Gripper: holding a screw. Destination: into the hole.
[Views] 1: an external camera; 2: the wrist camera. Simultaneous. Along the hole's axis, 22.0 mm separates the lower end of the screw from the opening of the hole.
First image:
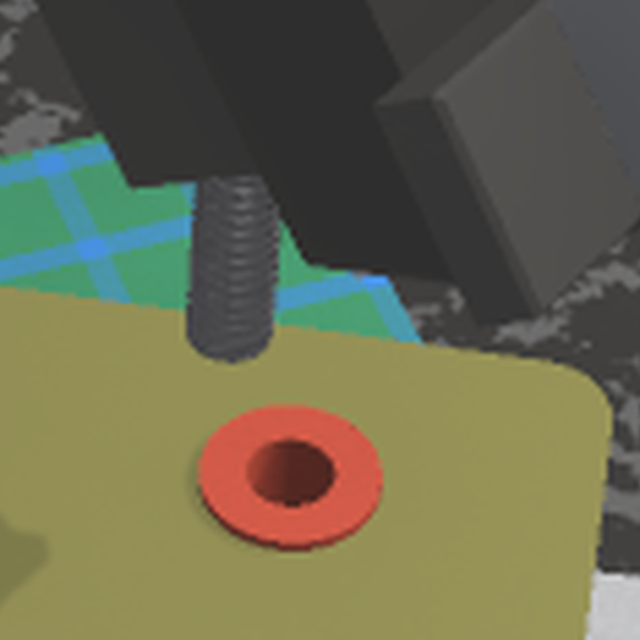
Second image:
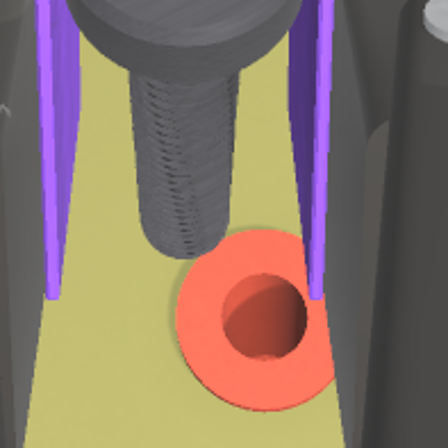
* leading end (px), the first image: [228, 334]
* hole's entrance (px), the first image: [290, 472]
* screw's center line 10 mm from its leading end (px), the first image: [235, 251]
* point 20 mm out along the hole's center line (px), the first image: [300, 323]
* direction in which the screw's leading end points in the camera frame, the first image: [-0.07, 0.70, 0.71]
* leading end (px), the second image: [184, 216]
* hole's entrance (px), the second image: [264, 316]
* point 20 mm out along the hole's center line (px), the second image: [262, 257]
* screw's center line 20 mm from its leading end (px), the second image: [184, 133]
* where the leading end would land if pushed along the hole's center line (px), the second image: [194, 286]
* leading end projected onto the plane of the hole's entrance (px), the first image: [221, 499]

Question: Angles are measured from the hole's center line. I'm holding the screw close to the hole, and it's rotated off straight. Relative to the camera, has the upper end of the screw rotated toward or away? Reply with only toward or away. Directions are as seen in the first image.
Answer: away

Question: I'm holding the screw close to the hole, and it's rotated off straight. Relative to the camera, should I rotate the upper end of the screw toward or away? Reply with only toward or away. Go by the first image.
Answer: toward

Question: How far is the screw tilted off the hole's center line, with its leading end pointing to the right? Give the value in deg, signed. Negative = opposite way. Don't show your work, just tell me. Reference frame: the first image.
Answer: -1.2

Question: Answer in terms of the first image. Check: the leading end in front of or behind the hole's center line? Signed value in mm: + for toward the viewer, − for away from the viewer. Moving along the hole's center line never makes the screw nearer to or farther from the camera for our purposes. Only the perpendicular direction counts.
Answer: +3.9

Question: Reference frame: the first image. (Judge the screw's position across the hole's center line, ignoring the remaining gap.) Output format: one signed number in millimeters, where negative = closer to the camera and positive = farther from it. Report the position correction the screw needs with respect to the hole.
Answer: 3.9
